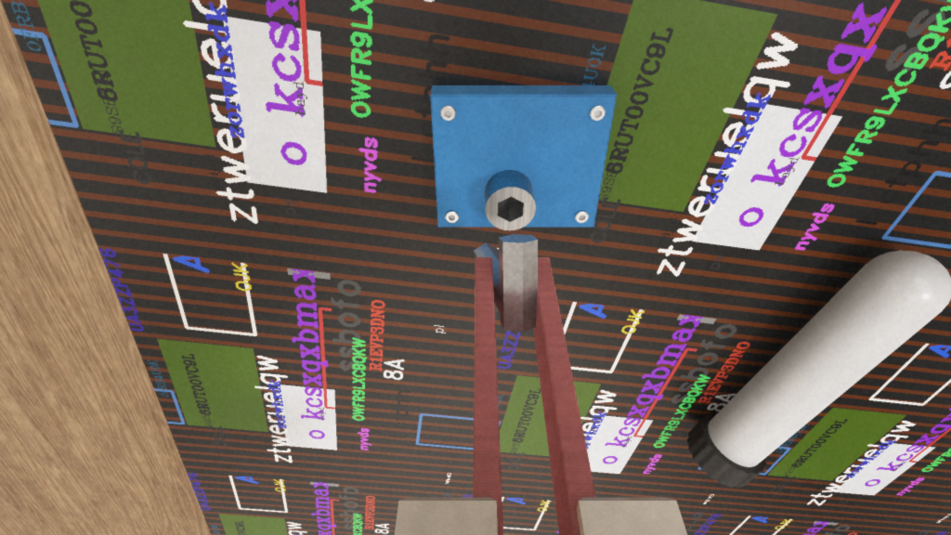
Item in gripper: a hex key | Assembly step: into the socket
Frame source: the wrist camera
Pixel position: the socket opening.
(510, 209)
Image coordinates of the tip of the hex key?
(485, 256)
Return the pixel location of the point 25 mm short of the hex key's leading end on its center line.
(500, 278)
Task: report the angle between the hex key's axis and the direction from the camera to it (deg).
18 deg
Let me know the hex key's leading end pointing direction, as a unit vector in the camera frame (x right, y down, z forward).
[-0.15, -0.27, 0.95]
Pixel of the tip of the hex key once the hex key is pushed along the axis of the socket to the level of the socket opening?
(485, 238)
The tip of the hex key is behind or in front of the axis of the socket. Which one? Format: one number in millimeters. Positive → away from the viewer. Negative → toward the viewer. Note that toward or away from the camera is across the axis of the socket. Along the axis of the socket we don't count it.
+11.2
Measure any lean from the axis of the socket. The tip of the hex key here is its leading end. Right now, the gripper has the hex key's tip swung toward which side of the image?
Left
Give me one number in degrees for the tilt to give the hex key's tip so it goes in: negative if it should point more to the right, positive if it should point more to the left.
-10°
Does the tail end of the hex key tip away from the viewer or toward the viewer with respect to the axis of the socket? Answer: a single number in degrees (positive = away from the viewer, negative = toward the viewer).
-21
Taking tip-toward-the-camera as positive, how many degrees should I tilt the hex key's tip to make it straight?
21 degrees
